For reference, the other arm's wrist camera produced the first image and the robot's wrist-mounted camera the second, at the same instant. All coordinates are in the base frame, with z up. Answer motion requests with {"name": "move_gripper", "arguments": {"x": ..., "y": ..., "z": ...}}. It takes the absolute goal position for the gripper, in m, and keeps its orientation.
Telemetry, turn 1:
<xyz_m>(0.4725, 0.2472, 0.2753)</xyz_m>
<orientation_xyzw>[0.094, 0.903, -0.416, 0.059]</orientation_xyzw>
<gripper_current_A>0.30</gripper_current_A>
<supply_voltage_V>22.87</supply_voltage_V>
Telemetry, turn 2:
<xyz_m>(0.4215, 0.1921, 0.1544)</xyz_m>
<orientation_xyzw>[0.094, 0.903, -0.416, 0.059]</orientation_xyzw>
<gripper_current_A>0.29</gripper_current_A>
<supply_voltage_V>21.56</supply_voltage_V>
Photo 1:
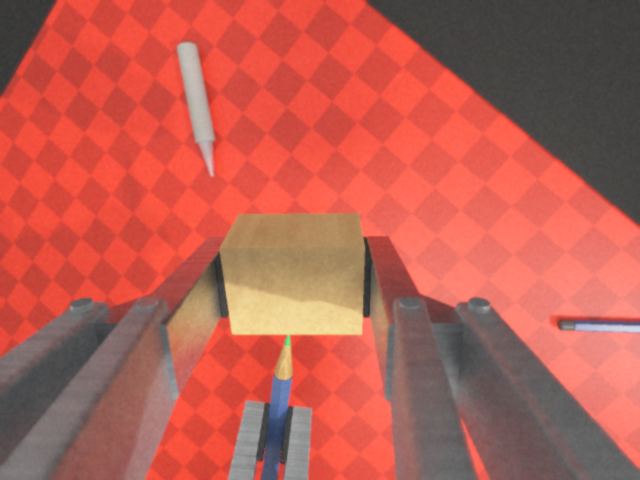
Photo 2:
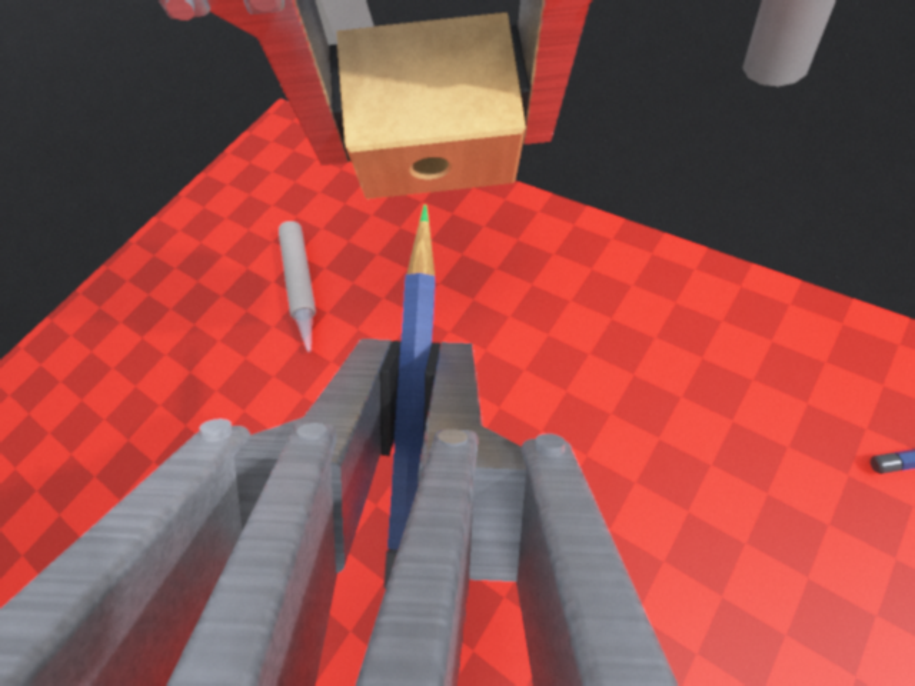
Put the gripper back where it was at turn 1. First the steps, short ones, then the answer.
Now at (0.4215, 0.1921, 0.1544)
Move by (0.0510, 0.0551, 0.1209)
x: 0.4215 + 0.0510 = 0.4725
y: 0.1921 + 0.0551 = 0.2472
z: 0.1544 + 0.1209 = 0.2753
So: {"name": "move_gripper", "arguments": {"x": 0.4725, "y": 0.2472, "z": 0.2753}}
